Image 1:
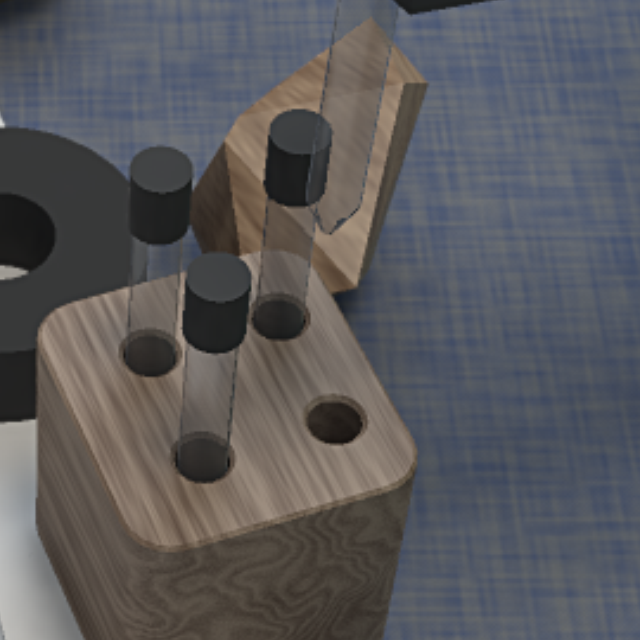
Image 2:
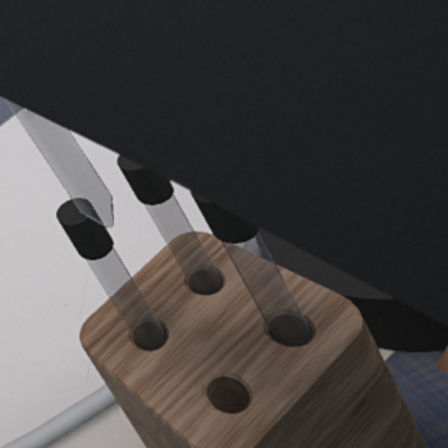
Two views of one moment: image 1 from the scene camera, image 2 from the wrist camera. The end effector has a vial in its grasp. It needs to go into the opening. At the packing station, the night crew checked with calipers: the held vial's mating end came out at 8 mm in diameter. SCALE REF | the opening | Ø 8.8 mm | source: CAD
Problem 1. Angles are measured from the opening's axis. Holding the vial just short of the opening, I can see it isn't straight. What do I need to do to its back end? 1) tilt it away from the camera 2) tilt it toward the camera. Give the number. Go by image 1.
1

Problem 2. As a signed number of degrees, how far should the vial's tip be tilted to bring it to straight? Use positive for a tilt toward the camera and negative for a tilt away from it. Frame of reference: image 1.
+2°

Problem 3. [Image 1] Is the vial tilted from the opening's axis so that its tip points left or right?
Left

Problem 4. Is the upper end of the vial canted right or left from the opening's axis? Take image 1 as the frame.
Right

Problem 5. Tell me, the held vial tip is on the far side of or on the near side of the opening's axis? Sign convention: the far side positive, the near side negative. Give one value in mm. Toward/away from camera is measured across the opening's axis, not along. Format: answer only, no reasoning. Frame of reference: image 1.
-3.9

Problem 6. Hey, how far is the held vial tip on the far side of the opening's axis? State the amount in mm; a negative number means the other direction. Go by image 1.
-3.9

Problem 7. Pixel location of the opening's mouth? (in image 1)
(335, 419)

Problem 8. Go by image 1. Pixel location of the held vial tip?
(327, 229)

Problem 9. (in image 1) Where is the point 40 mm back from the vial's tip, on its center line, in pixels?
(361, 40)

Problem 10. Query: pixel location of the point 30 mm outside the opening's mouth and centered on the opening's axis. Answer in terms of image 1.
(353, 300)

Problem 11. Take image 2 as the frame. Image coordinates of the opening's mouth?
(226, 392)

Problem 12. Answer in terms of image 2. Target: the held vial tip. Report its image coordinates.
(109, 224)

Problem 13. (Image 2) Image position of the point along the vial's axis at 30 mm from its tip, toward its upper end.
(45, 126)

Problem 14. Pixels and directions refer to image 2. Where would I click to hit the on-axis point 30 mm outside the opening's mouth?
(171, 299)

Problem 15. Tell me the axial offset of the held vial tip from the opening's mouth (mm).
49.6 mm

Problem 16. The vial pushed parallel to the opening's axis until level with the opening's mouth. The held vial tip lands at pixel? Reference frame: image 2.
(199, 376)

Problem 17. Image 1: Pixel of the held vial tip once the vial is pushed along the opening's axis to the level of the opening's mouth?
(300, 434)

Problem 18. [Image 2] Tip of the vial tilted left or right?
Right

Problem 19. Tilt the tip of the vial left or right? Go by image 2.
Left
